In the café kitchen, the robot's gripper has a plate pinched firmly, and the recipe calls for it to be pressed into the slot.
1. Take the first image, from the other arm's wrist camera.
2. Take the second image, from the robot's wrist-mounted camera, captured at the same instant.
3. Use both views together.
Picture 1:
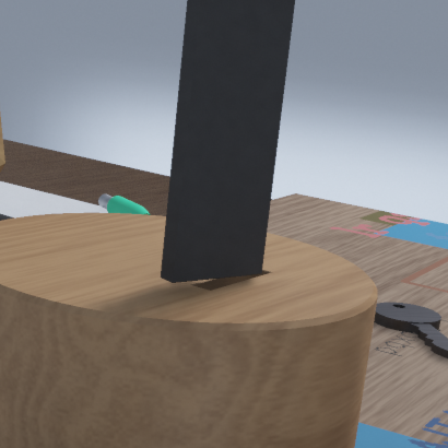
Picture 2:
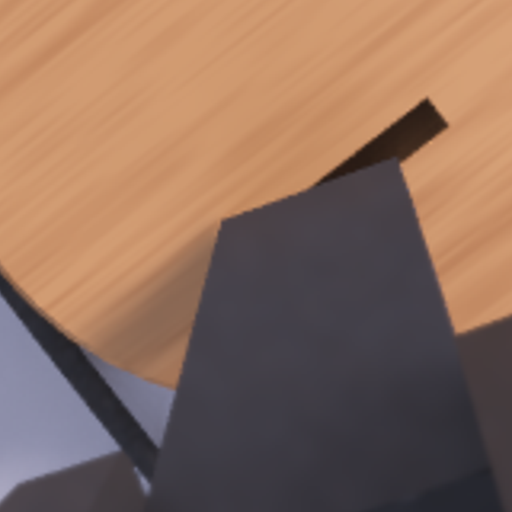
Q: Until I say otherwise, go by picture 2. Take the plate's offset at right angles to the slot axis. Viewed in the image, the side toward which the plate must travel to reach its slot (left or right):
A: Right
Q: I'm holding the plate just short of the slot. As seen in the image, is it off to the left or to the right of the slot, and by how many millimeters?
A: To the left, 5.5 mm
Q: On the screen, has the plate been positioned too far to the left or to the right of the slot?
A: It has been positioned too far to the left.
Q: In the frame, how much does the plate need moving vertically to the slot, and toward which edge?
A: 3.6 mm, toward the top edge
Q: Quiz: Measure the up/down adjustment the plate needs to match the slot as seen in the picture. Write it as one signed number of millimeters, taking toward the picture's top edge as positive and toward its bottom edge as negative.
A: +3.6 mm
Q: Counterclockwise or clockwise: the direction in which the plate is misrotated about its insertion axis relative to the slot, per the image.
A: clockwise
